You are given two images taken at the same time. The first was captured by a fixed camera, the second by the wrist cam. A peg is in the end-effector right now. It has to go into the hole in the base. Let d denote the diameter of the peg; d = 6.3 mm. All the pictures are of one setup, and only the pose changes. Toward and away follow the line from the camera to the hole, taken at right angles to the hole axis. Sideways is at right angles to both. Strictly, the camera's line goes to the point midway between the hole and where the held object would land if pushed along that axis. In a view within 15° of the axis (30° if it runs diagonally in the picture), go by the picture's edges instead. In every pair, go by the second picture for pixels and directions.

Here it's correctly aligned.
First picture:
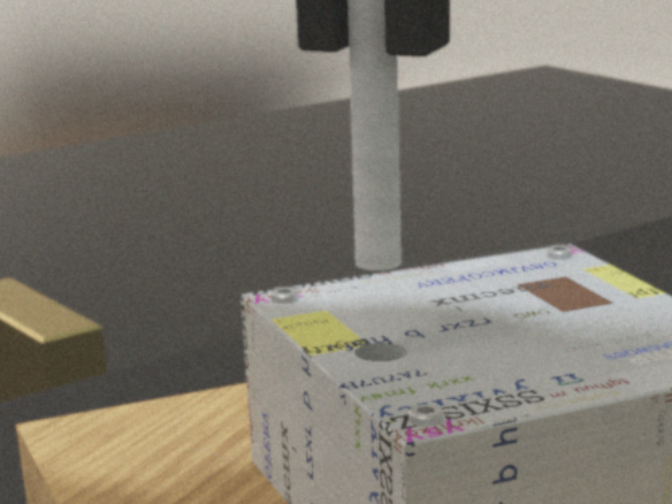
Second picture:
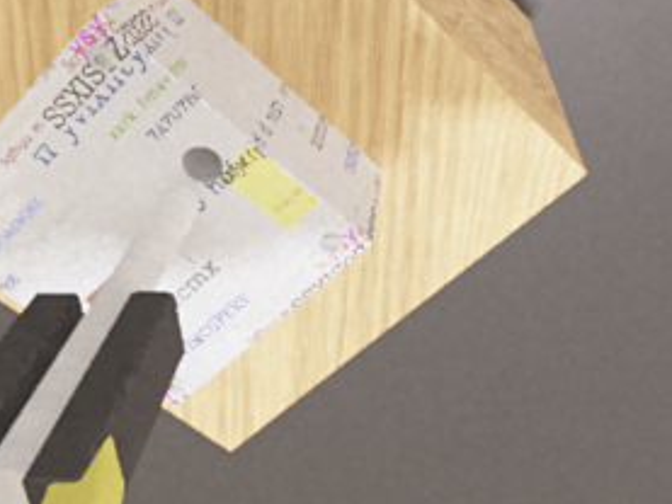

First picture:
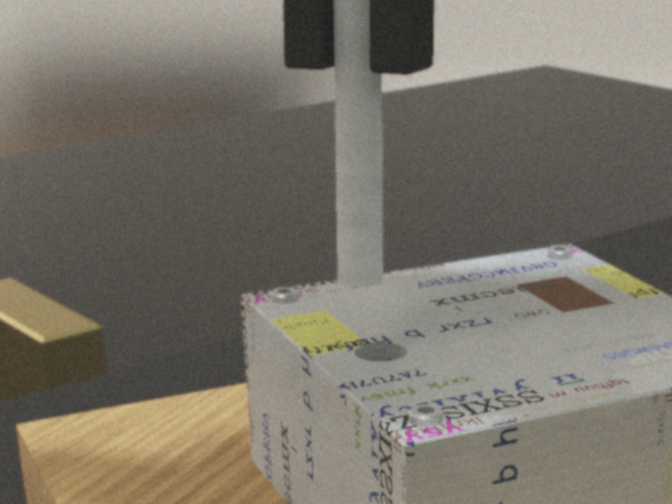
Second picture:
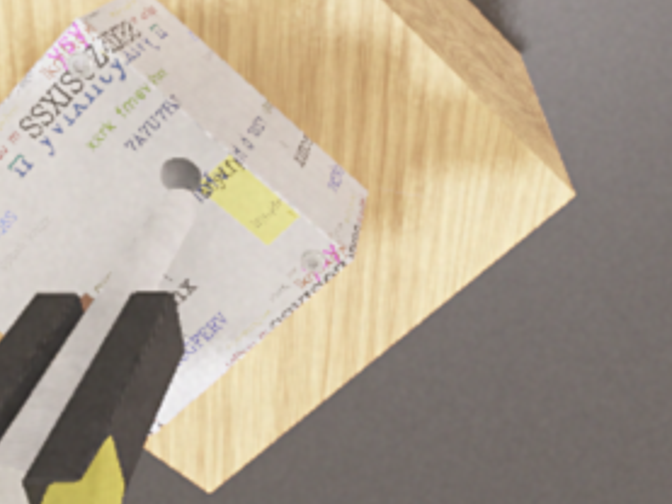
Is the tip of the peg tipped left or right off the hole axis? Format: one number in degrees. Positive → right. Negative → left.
-2
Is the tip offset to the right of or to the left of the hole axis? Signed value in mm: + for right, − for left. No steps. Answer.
3
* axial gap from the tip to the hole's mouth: 10 mm

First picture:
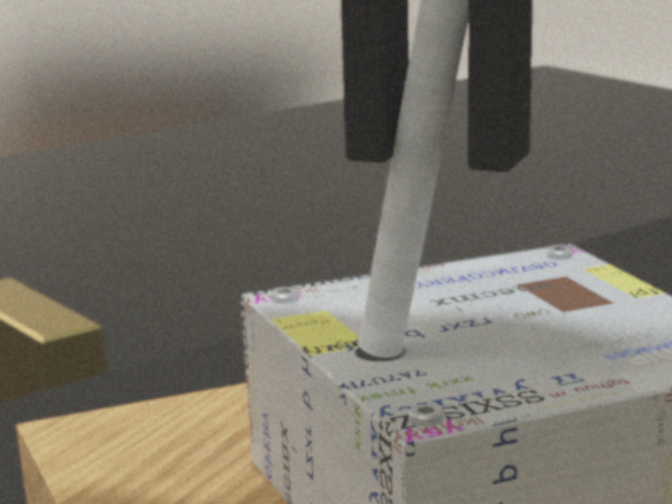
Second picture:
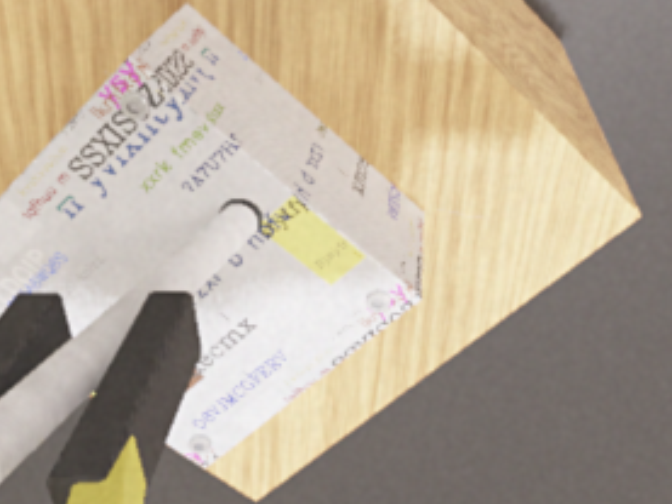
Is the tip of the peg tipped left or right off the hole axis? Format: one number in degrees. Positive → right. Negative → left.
15
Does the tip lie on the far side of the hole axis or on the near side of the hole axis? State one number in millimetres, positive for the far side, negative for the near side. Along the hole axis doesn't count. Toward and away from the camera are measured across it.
0
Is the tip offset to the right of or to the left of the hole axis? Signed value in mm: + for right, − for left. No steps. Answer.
0
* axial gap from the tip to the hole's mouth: 1 mm

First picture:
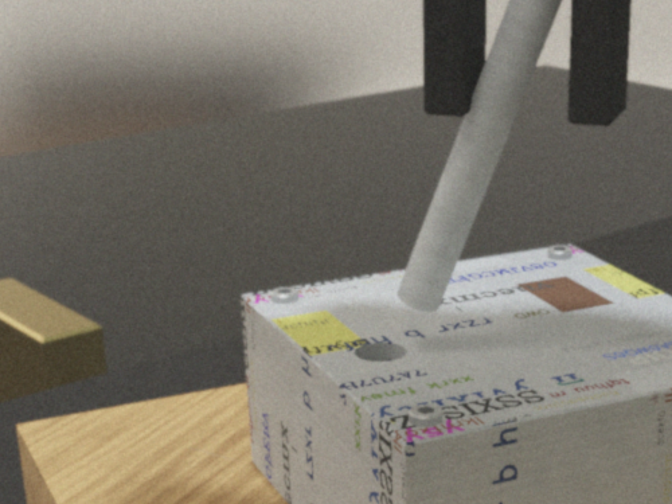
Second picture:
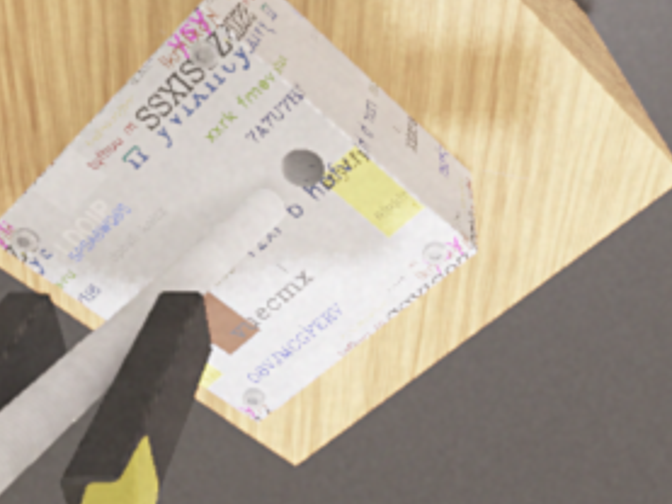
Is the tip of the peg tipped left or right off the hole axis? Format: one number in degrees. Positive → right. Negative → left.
19
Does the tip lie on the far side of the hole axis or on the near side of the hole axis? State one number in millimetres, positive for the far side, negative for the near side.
5
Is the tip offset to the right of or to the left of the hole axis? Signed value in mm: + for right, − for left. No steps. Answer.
-3
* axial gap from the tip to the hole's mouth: 7 mm

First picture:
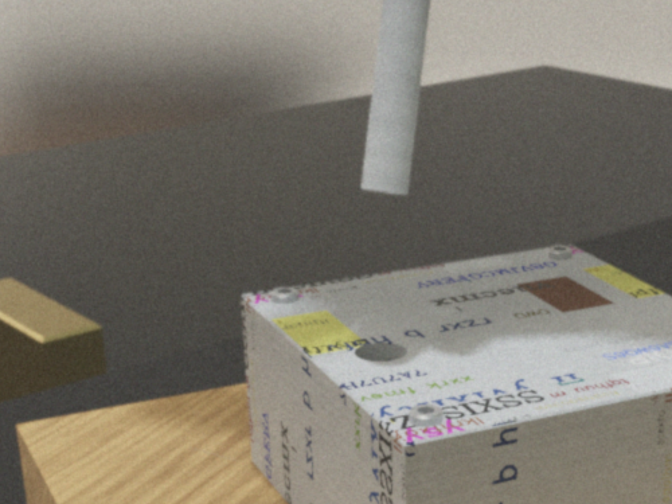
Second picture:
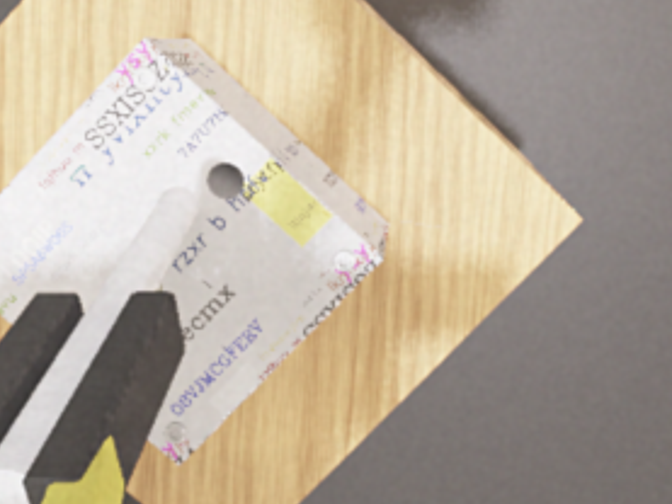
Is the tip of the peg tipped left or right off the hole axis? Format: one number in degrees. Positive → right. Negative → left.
1
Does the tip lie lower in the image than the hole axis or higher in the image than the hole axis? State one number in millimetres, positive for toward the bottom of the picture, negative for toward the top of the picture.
-1
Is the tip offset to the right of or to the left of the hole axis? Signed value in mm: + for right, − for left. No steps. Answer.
-1
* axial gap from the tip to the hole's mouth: 24 mm

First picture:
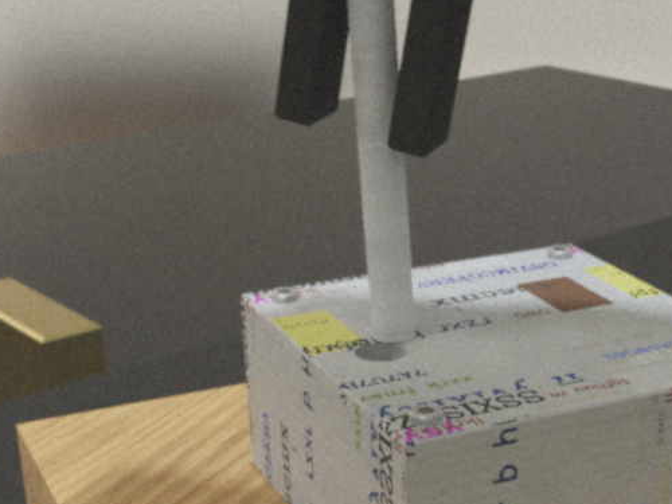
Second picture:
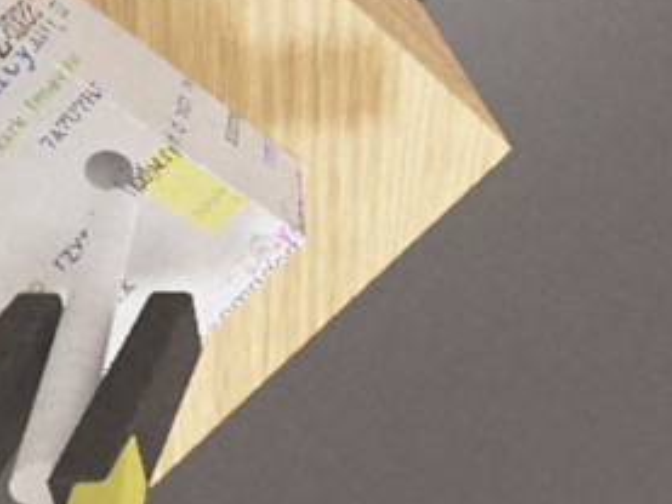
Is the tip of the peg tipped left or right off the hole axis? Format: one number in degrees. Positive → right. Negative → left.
-2
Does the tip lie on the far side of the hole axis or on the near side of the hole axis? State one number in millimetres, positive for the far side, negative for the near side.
6
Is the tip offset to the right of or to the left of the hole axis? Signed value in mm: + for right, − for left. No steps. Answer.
3
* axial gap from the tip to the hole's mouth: 0 mm
